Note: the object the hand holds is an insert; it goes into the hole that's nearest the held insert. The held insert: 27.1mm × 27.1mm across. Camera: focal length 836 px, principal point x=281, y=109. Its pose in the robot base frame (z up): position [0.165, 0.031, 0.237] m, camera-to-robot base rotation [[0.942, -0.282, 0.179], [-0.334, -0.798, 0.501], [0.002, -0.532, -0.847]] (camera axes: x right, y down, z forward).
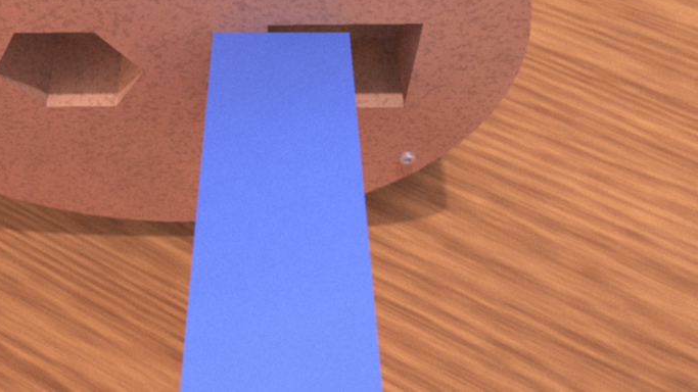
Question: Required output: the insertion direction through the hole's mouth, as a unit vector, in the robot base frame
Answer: [0.32, 0.95, 0.00]
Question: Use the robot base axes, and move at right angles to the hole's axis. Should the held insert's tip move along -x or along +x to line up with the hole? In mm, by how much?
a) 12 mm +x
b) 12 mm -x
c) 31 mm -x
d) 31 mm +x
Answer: a
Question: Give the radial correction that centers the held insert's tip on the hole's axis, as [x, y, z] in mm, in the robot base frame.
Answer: [12.0, -4.1, -0.1]
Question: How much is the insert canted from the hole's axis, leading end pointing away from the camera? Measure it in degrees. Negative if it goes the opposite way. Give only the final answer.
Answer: 14
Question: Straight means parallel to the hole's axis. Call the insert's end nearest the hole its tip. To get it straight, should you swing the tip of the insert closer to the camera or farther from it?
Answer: closer
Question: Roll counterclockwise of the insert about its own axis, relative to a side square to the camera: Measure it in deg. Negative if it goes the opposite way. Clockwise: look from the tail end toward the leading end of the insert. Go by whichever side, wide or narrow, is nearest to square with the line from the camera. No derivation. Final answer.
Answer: 0
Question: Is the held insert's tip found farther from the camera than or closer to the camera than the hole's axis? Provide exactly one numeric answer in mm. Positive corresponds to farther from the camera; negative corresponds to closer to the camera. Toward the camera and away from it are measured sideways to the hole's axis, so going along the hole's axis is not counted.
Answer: -1
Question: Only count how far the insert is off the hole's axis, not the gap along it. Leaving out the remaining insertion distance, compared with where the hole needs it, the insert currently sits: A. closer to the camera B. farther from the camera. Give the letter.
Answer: A
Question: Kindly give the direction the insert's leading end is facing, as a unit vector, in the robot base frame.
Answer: [0.33, 0.92, -0.24]
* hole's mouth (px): x=340, y=69
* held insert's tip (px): x=281, y=82
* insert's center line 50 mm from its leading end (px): x=281, y=283
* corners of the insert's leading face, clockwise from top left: x=213, y=32, x=349, y=32, x=342, y=128, x=220, y=128
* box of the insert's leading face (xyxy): [213, 32, 349, 128]
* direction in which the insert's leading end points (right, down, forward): [0.00, -0.70, 0.72]
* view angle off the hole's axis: 55°
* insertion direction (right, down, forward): [-0.01, -0.85, 0.53]
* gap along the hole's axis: 4 mm
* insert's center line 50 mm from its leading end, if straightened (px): x=284, y=314
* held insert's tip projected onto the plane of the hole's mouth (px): x=281, y=69
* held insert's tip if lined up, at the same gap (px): x=341, y=82
